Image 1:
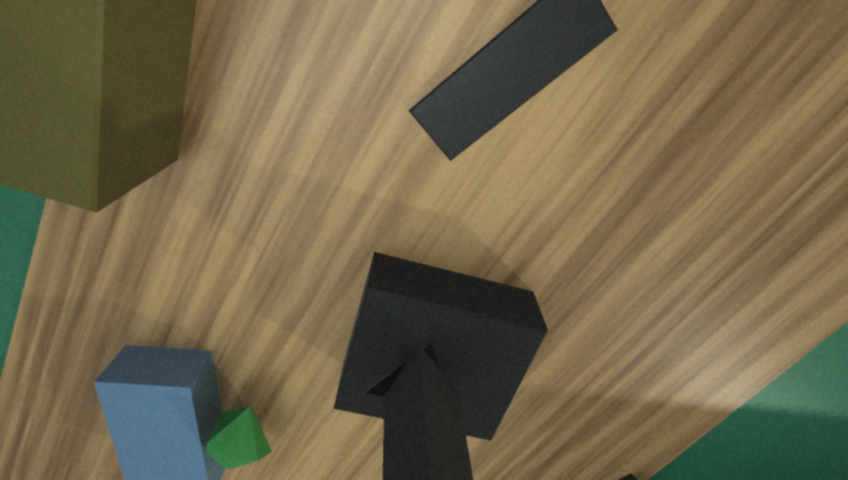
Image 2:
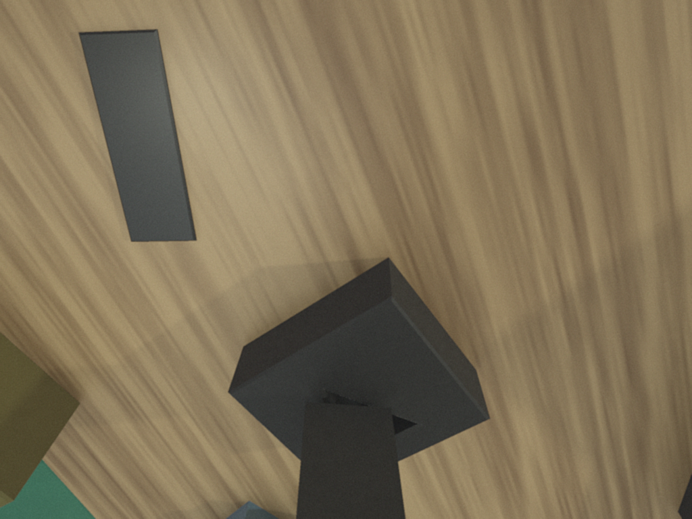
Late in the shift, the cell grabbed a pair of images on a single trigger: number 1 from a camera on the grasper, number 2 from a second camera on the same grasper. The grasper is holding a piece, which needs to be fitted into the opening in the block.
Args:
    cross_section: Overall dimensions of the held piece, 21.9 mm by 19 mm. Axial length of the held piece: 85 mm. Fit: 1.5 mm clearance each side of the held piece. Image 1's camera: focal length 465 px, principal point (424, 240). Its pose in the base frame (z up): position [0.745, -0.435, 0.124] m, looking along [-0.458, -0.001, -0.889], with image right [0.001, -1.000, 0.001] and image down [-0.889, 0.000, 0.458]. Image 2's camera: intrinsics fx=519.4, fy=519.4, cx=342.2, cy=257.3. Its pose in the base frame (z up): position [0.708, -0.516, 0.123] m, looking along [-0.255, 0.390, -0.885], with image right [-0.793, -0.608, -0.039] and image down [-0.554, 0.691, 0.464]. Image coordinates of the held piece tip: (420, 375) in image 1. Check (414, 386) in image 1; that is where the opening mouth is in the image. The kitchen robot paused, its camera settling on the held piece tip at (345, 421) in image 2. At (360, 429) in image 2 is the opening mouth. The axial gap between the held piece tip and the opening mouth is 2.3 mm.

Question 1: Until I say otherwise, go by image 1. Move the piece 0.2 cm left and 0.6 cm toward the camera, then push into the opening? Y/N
No. That move goes the wrong way. Tilt the piece's rear end 3° left, pivoting on its leading end. Twist it 18° clockwise, as seen from its rear end. Shift the piece 0.2 cm left and 0.6 cm away from the camera. Then slide it straight in.
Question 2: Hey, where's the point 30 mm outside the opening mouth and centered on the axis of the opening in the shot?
(412, 477)
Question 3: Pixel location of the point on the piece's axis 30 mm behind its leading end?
(427, 470)
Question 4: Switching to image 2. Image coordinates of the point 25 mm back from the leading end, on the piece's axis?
(347, 503)
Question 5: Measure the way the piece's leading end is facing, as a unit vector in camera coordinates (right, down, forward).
[-0.01, -0.43, 0.90]
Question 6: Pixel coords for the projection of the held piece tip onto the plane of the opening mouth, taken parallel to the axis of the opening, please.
(346, 414)
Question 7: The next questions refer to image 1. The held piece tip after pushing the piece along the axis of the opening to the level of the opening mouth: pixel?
(420, 370)
